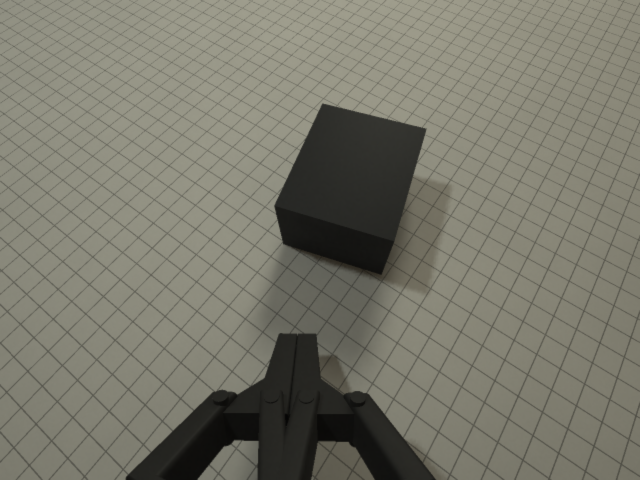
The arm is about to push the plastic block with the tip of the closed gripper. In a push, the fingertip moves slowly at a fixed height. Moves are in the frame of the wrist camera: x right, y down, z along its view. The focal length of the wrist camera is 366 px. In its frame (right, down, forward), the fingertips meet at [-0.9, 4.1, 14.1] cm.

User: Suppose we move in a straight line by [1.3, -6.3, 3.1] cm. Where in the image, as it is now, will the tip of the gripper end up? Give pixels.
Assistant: [329, 192]

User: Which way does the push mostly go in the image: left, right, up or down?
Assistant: up

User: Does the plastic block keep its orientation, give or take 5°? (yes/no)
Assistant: no
